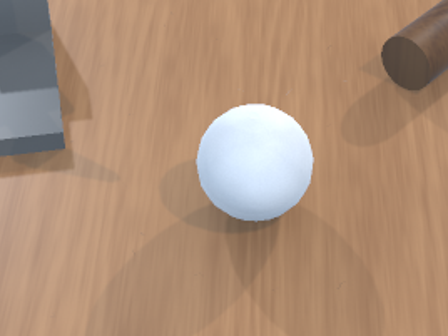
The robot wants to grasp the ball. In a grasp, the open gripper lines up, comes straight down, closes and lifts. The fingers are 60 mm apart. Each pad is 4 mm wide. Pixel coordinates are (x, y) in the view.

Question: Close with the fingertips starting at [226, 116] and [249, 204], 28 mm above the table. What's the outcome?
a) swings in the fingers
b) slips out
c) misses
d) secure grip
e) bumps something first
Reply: d
